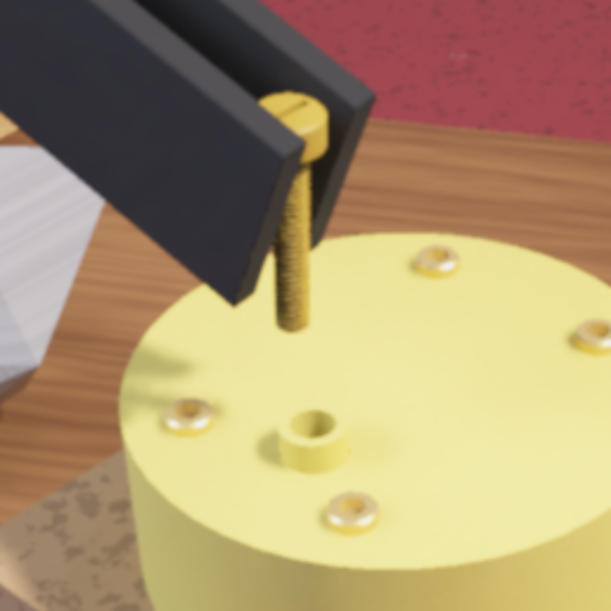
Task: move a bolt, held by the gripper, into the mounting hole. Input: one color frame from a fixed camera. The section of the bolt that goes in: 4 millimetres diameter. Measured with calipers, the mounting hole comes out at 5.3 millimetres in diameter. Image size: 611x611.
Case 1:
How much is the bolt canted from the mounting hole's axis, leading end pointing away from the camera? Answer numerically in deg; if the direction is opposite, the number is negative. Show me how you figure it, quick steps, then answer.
If it were straight, the bolt would be seen about 55° from end-on
It's seen about 53° from end-on
Its back end leans 55 - 53 = 2° towards the camera, so its leading end points away from the camera
So: 2
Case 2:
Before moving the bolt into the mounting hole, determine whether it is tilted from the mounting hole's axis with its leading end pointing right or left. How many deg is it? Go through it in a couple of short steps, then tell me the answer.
Leading end at [292, 323]
20 mm back along its center line: [289, 167]
If it were straight, that would be at [281, 162]
The difference has a component of 7.4 px right
At about 9.84 px/mm, that's 7.4 / 9.84 = 0.8 mm
Its back end leans asin(0.8 / 20) = 2° that way, so its leading end points left
So: 2° left
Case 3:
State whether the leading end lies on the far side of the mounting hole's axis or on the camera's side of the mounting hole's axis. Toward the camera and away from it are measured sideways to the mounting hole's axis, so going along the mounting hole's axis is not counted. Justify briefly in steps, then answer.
Leading end at [292, 323], mounting hole at [313, 424]
Gap along the axis ≈ 10.5 mm
Pushed straight in, it lands at [297, 400]
Its miss has a component of 24.1 px away from the camera
Scale that way ≈ 5.44 px/mm
Offset = 24.1 / 5.44 = 4.4 mm
So: far side
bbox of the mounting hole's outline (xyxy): [289, 409, 336, 438]
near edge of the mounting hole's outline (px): [314, 438]
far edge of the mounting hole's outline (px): [312, 409]
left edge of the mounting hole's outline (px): [289, 425]
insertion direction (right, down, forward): [0.02, 0.78, 0.62]
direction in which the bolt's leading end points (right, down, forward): [-0.02, 0.75, 0.66]
